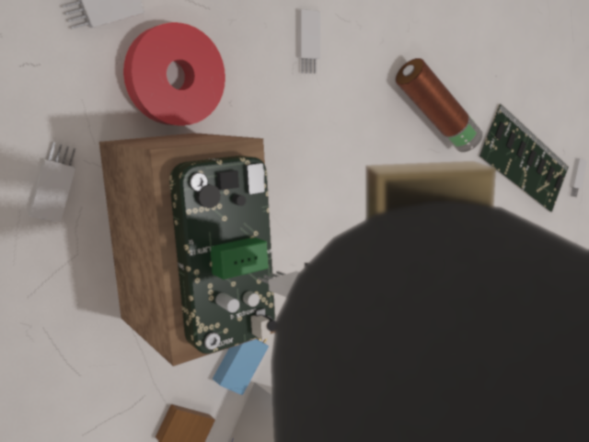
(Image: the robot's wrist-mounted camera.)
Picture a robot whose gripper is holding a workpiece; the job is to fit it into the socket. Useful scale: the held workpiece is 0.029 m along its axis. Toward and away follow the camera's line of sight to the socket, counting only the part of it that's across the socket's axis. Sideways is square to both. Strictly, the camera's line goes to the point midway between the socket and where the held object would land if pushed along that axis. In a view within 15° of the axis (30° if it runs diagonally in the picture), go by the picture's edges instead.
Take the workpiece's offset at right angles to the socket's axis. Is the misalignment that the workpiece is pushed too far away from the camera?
Yes

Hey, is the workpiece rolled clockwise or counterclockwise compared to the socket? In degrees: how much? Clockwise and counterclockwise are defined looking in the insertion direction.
0 degrees

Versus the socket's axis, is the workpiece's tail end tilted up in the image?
Yes

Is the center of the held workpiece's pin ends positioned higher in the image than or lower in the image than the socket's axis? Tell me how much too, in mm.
Lower, 1.5 mm

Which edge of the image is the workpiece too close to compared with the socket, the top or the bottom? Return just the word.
bottom

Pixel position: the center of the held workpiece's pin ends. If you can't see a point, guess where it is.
(267, 275)

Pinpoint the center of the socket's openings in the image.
(246, 260)

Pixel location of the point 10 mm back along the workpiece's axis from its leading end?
(288, 282)

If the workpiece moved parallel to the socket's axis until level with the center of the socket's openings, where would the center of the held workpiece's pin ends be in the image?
(252, 268)
